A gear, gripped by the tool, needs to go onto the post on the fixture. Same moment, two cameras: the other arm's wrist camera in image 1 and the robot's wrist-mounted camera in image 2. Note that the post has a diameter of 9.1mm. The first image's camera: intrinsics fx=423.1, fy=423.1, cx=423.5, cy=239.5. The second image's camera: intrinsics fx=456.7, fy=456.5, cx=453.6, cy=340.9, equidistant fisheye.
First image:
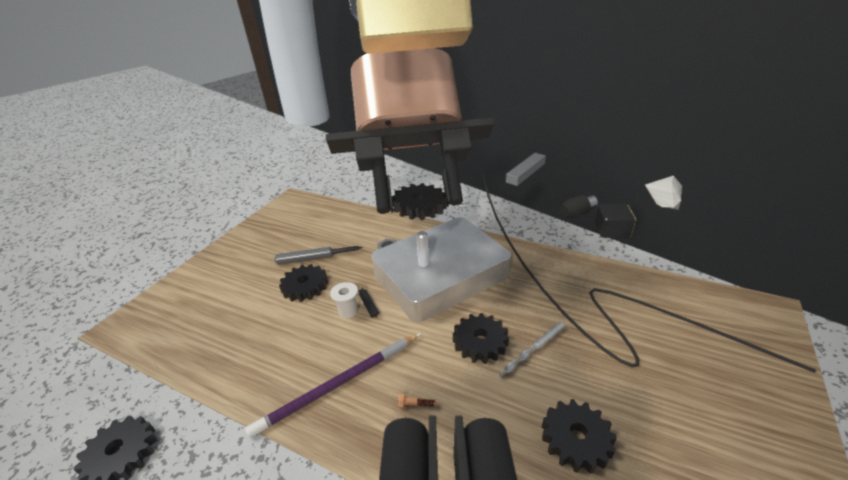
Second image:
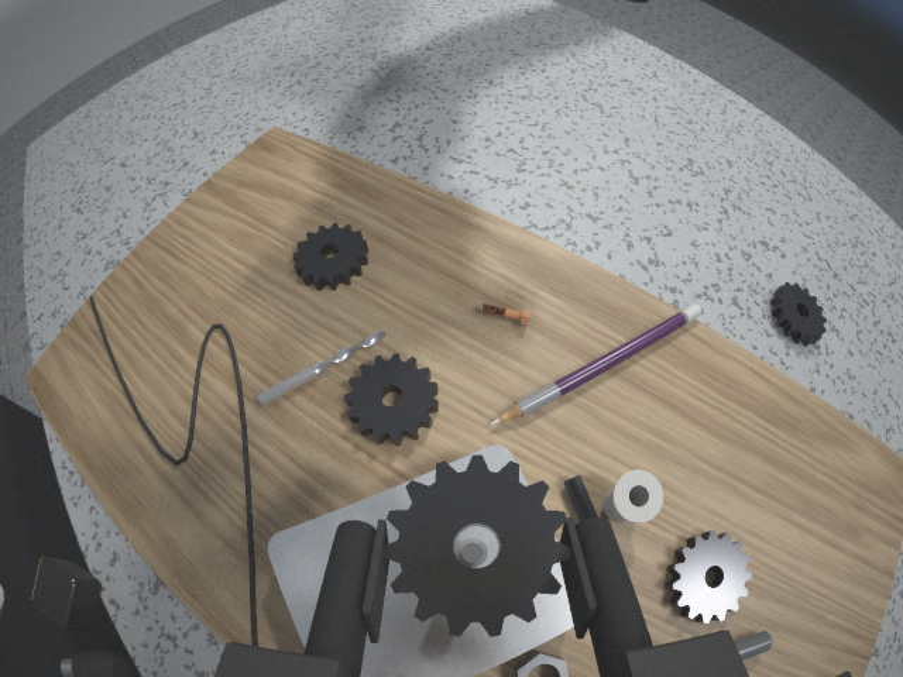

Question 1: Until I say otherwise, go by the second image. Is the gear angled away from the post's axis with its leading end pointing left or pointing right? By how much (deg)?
right, 3°
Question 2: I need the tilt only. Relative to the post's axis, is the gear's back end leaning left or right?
left
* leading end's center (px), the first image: (419, 205)
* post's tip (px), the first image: (421, 233)
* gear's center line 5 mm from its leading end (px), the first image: (419, 199)
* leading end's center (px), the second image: (476, 547)
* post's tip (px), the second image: (472, 552)
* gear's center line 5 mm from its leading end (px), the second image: (476, 546)
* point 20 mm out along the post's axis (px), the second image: (475, 549)
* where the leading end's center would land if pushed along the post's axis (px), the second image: (472, 551)
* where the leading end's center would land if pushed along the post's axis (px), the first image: (421, 233)
